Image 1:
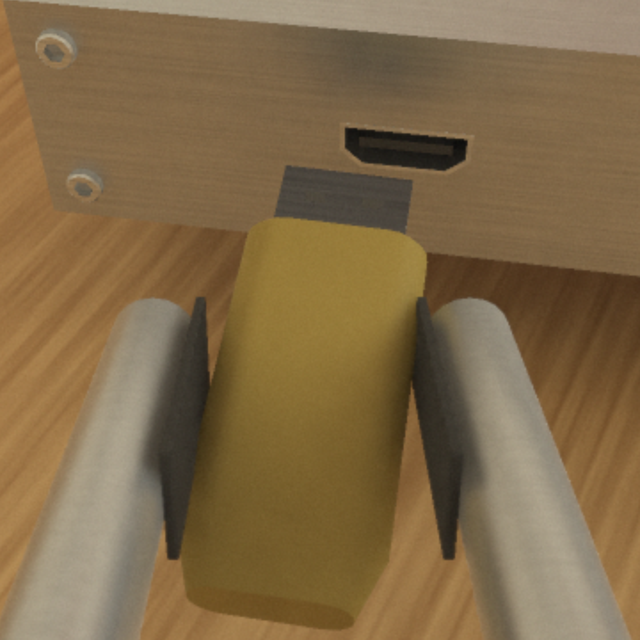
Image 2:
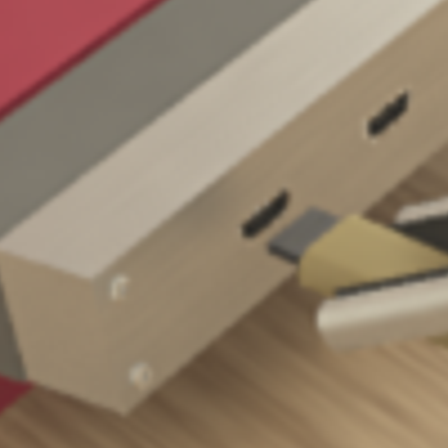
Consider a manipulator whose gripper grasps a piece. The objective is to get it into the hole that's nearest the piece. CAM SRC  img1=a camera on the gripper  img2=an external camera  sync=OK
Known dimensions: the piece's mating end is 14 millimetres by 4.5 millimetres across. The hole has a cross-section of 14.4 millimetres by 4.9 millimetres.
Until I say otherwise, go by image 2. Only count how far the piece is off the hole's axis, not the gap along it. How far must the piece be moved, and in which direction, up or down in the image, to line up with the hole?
1.6 mm up
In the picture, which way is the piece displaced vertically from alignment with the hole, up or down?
Down
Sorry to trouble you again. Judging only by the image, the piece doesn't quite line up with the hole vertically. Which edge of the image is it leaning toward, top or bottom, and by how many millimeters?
Bottom, 1.6 mm
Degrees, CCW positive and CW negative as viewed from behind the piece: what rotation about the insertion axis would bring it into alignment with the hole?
2°
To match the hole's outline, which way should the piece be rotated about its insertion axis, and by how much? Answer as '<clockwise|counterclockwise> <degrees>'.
counterclockwise 2
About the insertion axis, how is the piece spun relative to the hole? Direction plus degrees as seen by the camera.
CW 2°
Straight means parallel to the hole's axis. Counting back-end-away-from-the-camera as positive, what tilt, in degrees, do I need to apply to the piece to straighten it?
-6 degrees
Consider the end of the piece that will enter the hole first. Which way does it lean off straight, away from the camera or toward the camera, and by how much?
Toward the camera, 6°
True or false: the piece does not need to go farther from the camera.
False
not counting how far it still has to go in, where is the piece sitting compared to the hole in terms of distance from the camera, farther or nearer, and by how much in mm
nearer, 5.6 mm
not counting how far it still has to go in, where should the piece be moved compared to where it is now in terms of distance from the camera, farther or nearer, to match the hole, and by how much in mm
farther, 5.6 mm
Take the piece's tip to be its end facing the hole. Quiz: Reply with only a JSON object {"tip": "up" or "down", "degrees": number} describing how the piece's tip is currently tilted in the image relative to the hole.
{"tip": "up", "degrees": 6}
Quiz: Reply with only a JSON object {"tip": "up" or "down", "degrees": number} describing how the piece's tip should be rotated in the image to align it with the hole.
{"tip": "down", "degrees": 6}
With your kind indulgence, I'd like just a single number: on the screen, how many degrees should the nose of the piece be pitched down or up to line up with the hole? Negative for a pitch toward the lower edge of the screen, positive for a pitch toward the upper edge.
-6°
